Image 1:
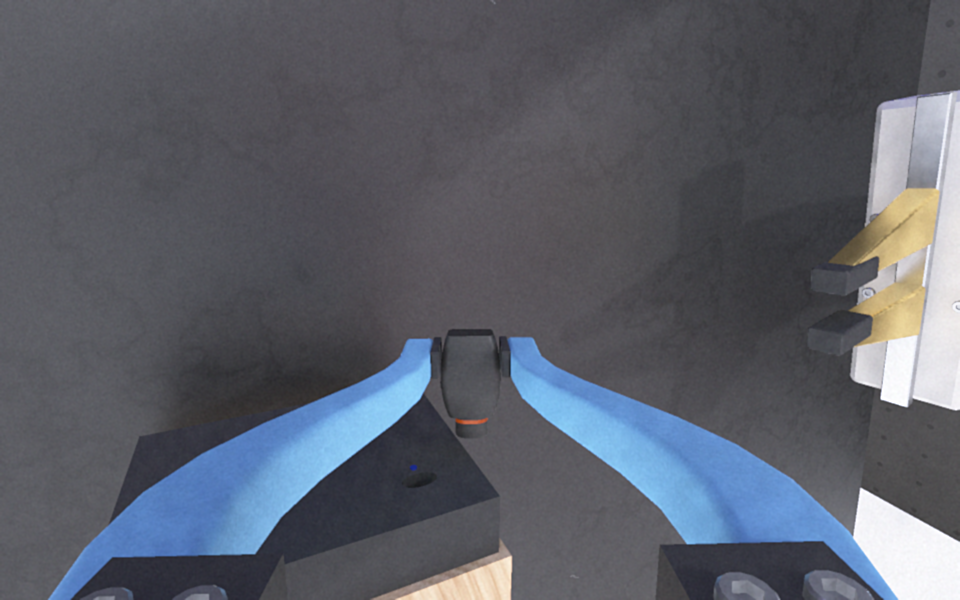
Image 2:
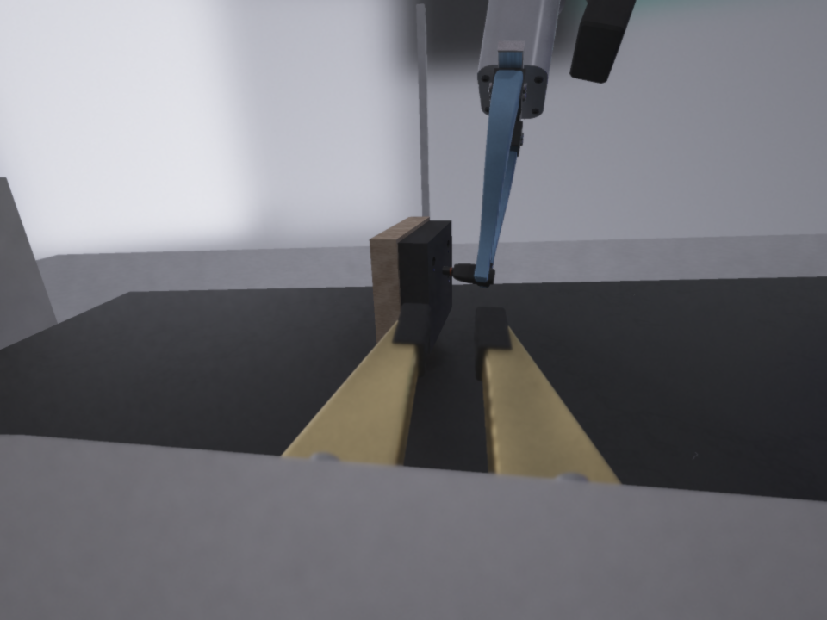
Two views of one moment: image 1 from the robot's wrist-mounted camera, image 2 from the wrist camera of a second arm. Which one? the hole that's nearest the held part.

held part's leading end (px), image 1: [471, 434]
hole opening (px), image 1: [419, 479]
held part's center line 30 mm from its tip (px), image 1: [470, 336]
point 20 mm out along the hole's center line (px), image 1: [417, 417]
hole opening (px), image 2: [433, 261]
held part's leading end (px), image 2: [443, 270]
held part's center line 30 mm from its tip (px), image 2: [492, 276]
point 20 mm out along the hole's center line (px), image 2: [464, 262]
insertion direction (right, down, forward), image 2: [-0.97, -0.05, 0.24]
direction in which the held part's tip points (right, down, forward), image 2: [-0.96, -0.15, 0.23]
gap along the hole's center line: 9.4 mm
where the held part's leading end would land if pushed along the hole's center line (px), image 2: [428, 269]
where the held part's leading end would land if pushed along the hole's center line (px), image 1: [471, 462]
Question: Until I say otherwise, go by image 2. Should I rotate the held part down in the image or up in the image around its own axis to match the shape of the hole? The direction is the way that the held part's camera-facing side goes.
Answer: down
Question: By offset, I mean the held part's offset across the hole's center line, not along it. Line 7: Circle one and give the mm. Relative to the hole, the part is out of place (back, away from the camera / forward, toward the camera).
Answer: Forward, toward the camera, 15.8 mm
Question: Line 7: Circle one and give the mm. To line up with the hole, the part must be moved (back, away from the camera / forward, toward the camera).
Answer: Back, away from the camera, 15.8 mm
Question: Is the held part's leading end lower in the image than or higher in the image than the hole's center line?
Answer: lower
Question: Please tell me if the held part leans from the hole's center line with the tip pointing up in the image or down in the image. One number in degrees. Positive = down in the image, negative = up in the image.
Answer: -6
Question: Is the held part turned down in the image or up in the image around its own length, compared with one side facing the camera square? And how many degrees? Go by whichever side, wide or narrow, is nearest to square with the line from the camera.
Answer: Hard to tell from this view: probably between 36 deg up and 5 deg up. I'd look again from closer, or from another side.
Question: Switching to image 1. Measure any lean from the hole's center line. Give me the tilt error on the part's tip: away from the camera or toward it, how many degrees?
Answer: Toward the camera, 6°
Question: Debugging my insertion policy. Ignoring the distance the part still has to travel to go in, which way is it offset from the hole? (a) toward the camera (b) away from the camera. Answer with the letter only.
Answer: b
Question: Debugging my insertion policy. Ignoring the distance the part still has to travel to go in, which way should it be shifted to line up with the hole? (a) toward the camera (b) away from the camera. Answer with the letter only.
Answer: a
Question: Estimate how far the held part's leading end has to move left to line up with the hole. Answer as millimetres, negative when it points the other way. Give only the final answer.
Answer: 15.1
